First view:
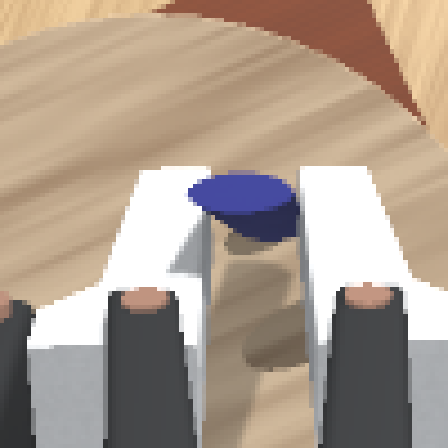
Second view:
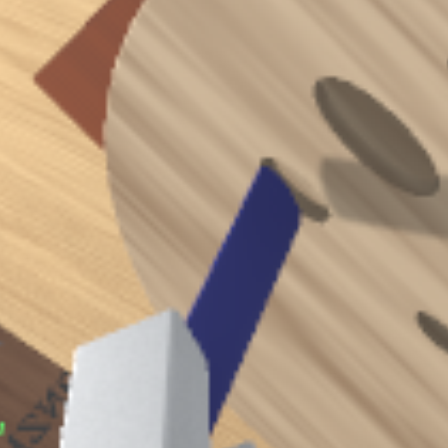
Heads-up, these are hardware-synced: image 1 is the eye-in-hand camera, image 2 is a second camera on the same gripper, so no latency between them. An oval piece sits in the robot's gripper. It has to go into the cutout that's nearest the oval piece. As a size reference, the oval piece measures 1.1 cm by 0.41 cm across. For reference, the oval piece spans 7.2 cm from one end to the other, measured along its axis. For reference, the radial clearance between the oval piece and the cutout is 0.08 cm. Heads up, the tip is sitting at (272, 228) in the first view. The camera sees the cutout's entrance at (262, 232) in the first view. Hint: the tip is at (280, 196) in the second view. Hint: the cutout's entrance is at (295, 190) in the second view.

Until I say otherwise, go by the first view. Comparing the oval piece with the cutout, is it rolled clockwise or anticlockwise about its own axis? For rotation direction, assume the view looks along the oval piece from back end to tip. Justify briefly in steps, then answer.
Across its tip, its midline runs from (237, 229) to (306, 227)
Matched to the cutout, that would run from (240, 242) to (303, 214)
So it's rolled about 23° clockwise
So: clockwise

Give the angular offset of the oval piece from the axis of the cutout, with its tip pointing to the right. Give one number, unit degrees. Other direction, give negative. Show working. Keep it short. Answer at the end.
Tip at (272, 228)
50 mm back along its center line: (252, 207)
If it were straight, that would be at (284, 193)
The difference has a component of 31.7 px to the left
At about 8.42 px/mm, that's 31.7 / 8.42 = 3.8 mm
Its back end leans asin(3.8 / 50) = 4° that way, so its tip points to the right
So: +4

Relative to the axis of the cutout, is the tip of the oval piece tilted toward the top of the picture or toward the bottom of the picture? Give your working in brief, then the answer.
Tip at (272, 228)
50 mm back along its center line: (252, 207)
If it were straight, that would be at (284, 193)
The difference has a component of 13.2 px toward the bottom of the picture
At about 8.38 px/mm, that's 13.2 / 8.38 = 1.6 mm
Its back end leans asin(1.6 / 50) = 2° that way, so its tip points toward the top of the picture
So: up

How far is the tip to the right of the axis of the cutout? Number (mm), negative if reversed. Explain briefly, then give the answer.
Tip at (272, 228), cutout at (262, 232)
Gap along the axis ≈ 3.3 mm
Pushed straight in, it lands at (271, 230)
Its miss has a component of 9.4 px to the right
Scale that way ≈ 6.35 px/mm
Offset = 9.4 / 6.35 = 1.5 mm
So: +1.5
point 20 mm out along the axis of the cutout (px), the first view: (265, 221)
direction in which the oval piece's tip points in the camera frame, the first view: [0.05, 0.07, 1.00]
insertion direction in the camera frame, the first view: [-0.02, 0.10, 0.99]
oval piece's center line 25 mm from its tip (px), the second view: (216, 336)
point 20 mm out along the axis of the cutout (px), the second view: (238, 288)
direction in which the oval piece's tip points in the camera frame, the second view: [0.37, -0.53, 0.77]
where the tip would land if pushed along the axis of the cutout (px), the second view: (288, 181)

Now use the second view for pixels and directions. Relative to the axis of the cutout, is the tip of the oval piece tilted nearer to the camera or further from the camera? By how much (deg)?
nearer, 2°

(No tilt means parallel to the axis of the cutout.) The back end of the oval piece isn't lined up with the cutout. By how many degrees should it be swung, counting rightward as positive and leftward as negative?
-4°
